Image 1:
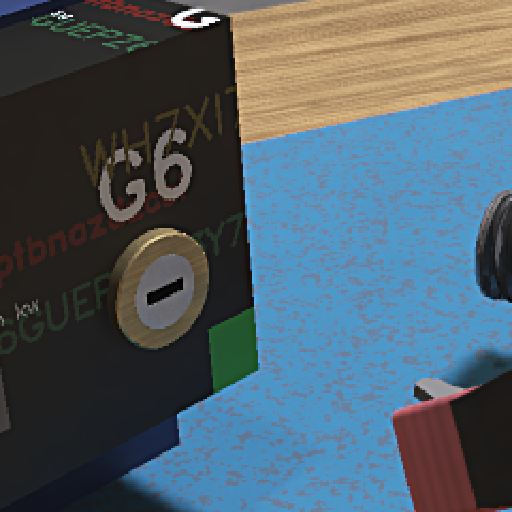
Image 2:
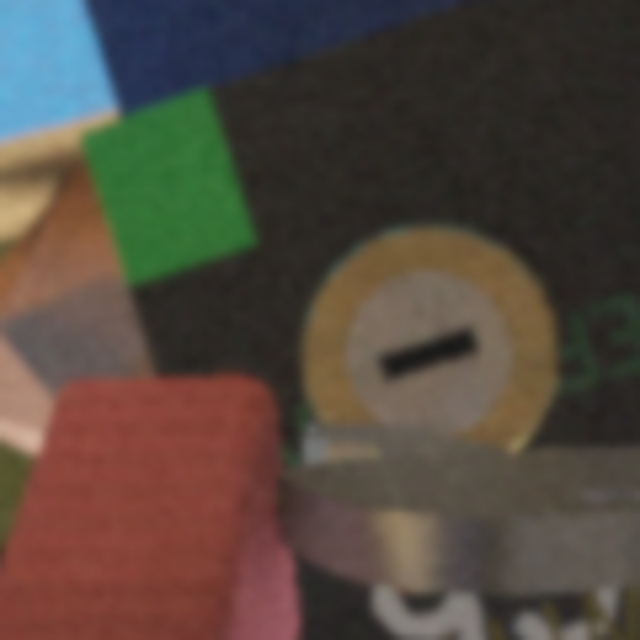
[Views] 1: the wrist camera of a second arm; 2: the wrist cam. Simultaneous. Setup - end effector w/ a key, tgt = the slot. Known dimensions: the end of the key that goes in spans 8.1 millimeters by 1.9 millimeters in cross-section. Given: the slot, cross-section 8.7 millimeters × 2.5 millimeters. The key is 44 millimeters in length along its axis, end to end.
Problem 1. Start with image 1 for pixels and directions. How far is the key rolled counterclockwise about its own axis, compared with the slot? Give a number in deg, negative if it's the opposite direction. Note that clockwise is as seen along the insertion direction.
-17
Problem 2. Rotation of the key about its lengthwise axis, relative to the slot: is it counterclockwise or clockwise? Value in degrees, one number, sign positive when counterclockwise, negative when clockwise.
-17
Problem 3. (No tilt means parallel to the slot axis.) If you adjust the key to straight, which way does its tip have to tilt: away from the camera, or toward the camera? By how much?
Toward the camera, 24 degrees
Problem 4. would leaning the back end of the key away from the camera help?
yes
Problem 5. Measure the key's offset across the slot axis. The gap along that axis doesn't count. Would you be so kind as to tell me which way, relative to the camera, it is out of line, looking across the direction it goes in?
Toward the camera
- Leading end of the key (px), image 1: (429, 384)
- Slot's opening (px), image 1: (165, 291)
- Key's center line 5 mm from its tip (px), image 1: (443, 394)
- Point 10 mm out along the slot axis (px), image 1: (202, 307)
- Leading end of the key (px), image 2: (329, 440)
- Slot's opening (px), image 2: (428, 354)
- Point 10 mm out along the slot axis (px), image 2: (417, 357)
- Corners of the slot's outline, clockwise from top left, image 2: (376, 355), (472, 324), (481, 352), (385, 383)
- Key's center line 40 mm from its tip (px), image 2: (625, 532)
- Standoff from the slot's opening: 61.7 mm
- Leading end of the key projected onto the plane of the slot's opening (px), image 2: (428, 394)
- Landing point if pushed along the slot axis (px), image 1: (167, 273)
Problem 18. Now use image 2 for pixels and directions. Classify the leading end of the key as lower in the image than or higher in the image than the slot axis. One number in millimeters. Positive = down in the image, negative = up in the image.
+3.4
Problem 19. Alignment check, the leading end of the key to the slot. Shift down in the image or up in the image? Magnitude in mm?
Up, 3.4 mm
